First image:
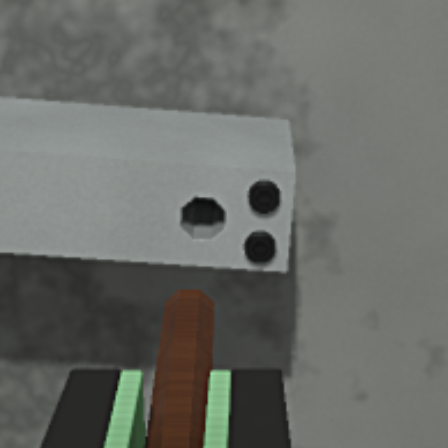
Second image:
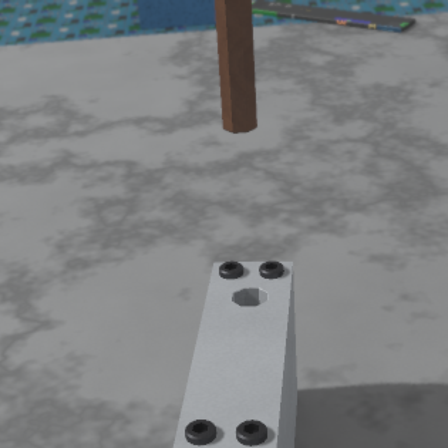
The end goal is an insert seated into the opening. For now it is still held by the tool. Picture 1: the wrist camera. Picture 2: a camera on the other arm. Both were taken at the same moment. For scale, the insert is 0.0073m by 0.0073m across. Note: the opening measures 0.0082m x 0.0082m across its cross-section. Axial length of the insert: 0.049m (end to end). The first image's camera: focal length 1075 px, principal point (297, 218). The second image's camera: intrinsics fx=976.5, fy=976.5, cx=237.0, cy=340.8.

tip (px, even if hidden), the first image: (190, 310)
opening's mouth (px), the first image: (202, 219)
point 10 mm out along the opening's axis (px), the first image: (200, 236)
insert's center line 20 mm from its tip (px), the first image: (184, 371)
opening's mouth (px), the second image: (250, 296)
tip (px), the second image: (240, 127)
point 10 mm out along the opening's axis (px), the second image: (247, 260)
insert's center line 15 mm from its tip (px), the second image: (236, 57)
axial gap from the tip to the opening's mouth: 42.4 mm
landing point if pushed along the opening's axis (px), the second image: (250, 296)
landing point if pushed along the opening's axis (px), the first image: (202, 220)
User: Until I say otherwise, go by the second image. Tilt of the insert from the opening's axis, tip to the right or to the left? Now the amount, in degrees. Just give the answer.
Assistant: left, 0.4°
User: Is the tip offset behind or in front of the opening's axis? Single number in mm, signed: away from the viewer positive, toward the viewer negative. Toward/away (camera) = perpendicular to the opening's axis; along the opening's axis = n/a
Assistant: 0.0
